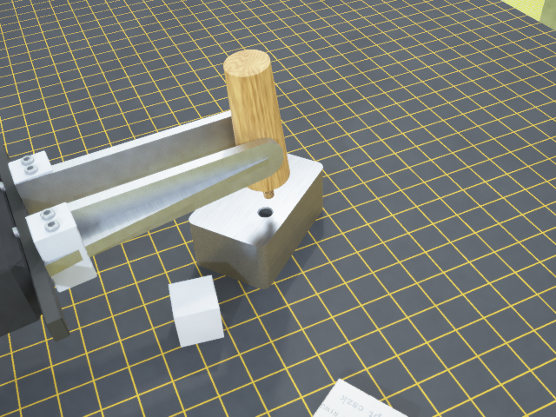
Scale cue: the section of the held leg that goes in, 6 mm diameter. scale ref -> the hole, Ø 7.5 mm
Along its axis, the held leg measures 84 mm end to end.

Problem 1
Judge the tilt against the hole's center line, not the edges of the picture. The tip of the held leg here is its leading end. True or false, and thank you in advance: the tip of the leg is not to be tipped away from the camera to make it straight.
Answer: True

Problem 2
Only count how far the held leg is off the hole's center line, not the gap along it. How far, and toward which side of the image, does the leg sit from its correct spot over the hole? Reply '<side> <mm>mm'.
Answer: right 2.6mm

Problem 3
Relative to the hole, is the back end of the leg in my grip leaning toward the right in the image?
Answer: No

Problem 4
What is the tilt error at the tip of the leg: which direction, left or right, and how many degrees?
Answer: Right, 4.0°

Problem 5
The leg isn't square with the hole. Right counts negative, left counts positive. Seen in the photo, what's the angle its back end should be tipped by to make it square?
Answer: -4.0°

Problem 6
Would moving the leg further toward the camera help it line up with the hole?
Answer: Yes
